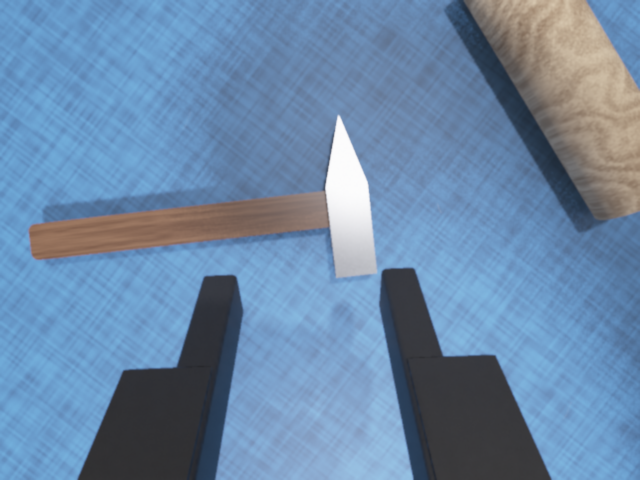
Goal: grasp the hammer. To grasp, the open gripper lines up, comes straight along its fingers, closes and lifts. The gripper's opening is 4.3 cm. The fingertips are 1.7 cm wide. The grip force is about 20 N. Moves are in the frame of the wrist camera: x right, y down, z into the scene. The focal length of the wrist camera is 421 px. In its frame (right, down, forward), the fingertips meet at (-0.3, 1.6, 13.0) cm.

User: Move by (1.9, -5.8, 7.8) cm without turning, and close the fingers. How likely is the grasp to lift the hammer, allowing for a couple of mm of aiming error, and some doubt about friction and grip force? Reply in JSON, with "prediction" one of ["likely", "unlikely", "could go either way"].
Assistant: {"prediction": "could go either way"}
